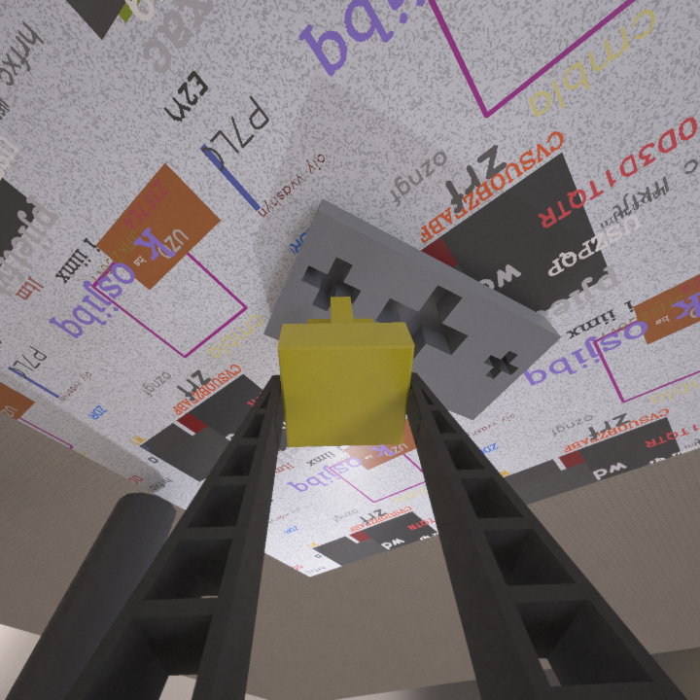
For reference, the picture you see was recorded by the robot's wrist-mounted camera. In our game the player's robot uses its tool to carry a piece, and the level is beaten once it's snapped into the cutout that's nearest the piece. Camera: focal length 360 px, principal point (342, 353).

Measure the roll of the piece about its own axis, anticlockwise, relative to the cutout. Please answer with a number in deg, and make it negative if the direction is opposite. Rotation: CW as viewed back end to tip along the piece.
26
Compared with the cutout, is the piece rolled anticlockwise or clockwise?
anticlockwise
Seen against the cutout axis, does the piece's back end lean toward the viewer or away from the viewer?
toward
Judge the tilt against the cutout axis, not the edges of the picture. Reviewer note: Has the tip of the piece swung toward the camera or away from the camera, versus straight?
The tip has swung 6° away from the camera.
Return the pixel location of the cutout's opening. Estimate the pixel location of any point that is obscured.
(331, 285)
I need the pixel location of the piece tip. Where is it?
(340, 326)
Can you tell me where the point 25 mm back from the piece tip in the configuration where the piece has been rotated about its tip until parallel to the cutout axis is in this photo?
(338, 351)
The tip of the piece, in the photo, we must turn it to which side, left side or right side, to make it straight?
right
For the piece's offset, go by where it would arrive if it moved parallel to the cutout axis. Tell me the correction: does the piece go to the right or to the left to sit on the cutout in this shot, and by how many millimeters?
To the left, 7.7 millimeters
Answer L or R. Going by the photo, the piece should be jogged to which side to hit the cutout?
L
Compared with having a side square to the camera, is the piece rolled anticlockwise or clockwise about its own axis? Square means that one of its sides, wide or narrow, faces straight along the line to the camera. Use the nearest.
clockwise
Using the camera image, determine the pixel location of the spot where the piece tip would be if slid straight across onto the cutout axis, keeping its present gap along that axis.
(327, 315)
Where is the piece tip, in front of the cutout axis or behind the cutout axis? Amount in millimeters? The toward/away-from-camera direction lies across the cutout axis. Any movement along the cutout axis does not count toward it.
6.1 mm behind
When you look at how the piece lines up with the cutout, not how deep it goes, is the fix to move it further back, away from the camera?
No
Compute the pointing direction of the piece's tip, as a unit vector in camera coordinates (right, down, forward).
[-0.04, -0.51, 0.86]
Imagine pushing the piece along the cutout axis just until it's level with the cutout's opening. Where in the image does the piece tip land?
(342, 295)
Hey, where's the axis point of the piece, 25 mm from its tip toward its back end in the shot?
(341, 347)
